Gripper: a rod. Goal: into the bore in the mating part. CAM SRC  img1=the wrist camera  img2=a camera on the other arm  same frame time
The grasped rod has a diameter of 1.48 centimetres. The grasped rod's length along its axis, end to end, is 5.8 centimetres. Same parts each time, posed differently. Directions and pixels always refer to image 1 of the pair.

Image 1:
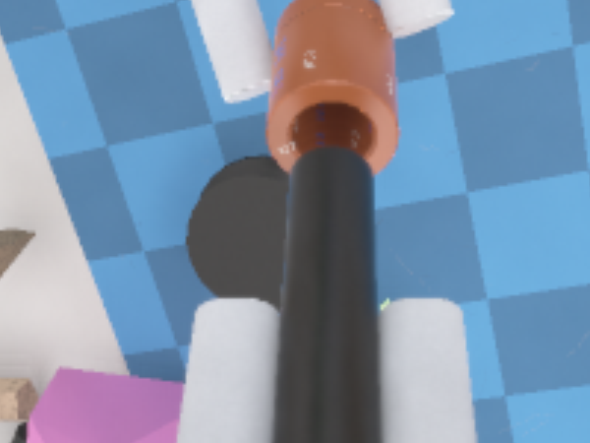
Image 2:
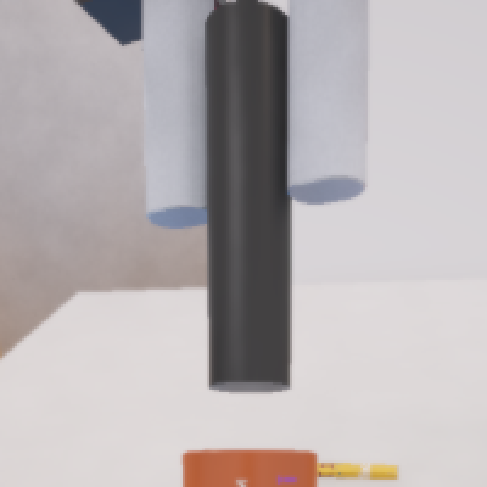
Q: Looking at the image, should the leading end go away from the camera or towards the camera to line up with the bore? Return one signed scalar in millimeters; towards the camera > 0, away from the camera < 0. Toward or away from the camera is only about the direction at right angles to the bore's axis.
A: 0
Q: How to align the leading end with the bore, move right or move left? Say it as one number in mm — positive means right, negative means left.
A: 0
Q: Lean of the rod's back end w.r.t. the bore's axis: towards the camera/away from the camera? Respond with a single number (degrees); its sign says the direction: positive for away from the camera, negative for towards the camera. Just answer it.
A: 0
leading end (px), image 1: (331, 179)

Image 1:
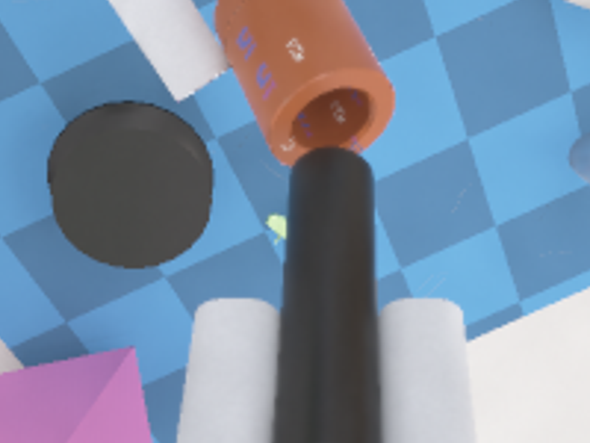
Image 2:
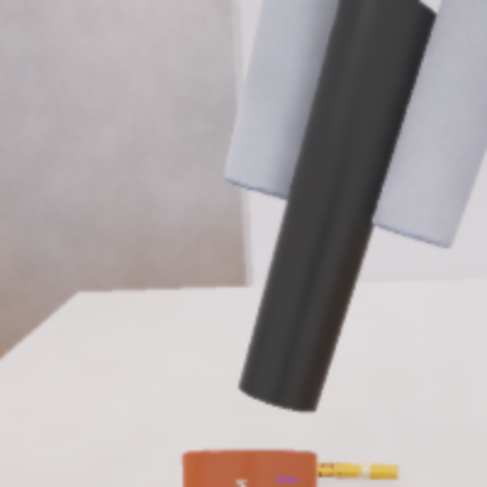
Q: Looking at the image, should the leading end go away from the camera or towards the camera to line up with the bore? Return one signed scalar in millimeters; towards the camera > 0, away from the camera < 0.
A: +1
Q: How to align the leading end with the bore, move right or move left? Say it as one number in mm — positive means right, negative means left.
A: +5
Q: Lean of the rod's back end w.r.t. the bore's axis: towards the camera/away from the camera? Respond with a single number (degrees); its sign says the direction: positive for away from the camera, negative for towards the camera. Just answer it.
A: -17
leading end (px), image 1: (331, 179)

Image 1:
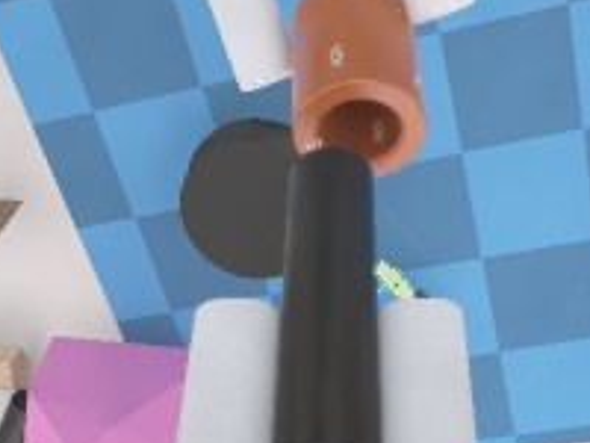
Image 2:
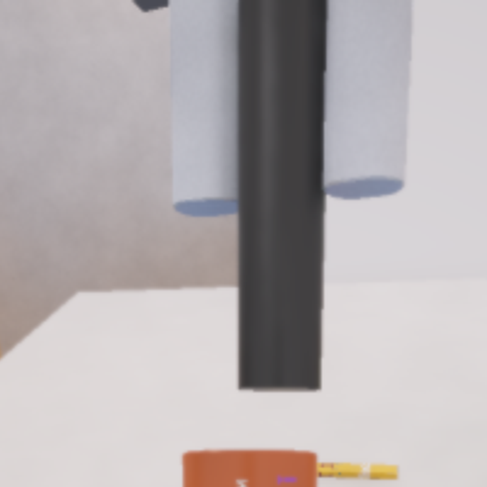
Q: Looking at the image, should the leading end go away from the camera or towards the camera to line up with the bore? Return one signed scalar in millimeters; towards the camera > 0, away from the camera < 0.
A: 0
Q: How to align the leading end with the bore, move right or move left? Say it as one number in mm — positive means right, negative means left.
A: +5
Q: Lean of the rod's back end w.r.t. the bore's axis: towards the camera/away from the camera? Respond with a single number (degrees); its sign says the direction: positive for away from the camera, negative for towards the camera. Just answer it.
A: -4
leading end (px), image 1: (331, 179)
